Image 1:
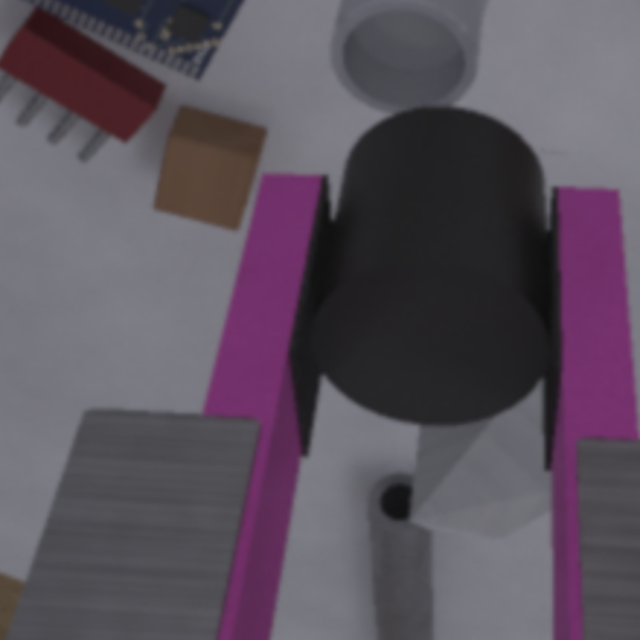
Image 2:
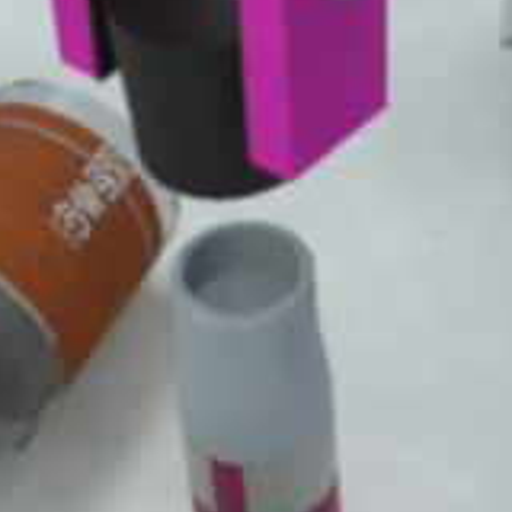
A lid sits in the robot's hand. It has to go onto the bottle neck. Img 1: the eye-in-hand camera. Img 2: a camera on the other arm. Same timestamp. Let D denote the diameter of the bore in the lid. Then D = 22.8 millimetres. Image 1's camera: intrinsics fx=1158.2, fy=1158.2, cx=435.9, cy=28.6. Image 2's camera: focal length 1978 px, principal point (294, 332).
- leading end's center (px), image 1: (444, 185)
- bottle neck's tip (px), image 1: (403, 60)
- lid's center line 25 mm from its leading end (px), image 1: (431, 330)
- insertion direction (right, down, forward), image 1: [0.08, -0.59, 0.80]
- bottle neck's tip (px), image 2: (242, 269)
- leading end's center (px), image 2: (230, 134)
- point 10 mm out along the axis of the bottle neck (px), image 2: (236, 219)
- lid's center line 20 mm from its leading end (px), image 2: (211, 26)
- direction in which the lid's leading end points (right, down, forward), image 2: [0.10, 0.65, 0.75]
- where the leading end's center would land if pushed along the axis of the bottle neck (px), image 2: (239, 220)
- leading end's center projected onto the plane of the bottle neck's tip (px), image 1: (452, 103)

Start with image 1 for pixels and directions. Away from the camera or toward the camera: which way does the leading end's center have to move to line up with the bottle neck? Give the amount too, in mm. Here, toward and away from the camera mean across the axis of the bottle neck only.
toward, 6.6 mm

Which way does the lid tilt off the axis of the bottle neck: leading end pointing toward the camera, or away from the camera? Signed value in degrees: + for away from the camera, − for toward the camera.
3.1

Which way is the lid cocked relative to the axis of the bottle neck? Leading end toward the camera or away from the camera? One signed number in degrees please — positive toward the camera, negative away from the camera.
-3.1

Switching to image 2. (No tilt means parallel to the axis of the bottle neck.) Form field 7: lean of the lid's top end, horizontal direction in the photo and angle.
Left, 2.8°

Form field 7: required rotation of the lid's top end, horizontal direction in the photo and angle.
Right, 2.8°
